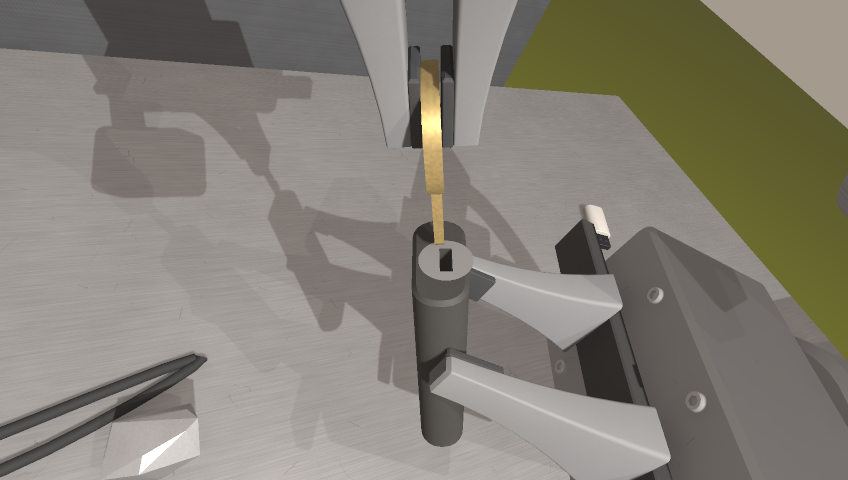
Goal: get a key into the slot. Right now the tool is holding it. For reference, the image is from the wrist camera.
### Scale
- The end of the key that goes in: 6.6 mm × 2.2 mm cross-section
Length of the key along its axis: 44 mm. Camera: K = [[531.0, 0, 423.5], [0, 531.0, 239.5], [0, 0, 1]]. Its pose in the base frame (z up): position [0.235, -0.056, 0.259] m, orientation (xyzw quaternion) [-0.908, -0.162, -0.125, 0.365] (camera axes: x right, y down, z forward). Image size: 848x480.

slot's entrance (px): (445, 259)
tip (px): (439, 241)
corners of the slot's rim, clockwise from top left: (439, 248), (451, 248), (452, 271), (439, 271)
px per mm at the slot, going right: 4.4
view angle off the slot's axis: 44°
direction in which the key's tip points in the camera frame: [0.06, 0.67, 0.74]
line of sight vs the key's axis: 42°
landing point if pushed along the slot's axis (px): (439, 244)
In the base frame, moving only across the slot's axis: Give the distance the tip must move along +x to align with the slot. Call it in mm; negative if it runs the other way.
+2.1
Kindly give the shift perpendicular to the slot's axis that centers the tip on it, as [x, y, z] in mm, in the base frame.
[2.1, -4.6, 0.9]
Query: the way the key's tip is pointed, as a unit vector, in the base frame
[0.39, 0.08, -0.92]
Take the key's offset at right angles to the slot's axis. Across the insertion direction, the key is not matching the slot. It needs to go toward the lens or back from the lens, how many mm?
Toward the lens, 4.9 mm.
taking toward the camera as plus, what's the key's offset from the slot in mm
-4.9 mm
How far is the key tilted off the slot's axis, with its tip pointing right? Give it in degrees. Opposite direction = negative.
+2
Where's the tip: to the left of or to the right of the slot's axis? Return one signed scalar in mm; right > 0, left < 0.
-1.4
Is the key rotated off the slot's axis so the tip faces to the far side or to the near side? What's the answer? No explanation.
far side
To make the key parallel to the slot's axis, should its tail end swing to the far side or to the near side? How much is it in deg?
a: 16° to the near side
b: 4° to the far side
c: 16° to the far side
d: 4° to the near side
b
